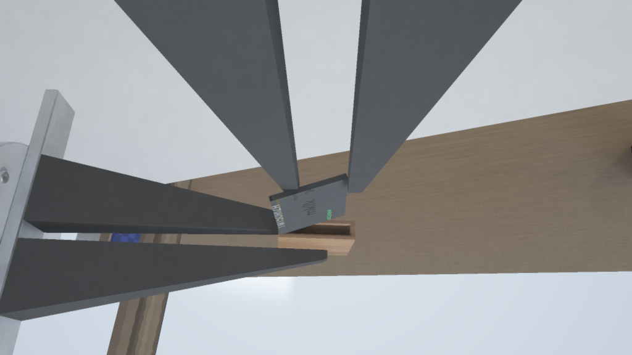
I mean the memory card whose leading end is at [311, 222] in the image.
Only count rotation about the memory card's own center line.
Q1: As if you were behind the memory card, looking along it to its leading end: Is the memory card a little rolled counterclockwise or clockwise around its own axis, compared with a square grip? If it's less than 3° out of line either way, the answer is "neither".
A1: Counterclockwise
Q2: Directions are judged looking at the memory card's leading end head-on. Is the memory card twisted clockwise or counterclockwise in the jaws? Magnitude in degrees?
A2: 18° clockwise
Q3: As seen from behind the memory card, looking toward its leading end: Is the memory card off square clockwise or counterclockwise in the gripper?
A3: Counterclockwise
